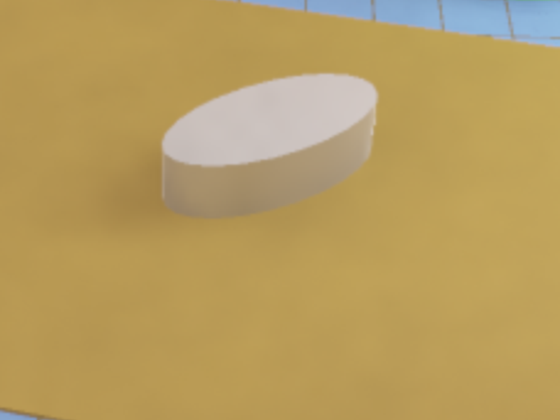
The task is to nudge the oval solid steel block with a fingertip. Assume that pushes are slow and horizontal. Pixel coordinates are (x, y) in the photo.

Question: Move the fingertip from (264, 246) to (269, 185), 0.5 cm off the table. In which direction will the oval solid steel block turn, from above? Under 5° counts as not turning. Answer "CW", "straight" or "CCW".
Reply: straight
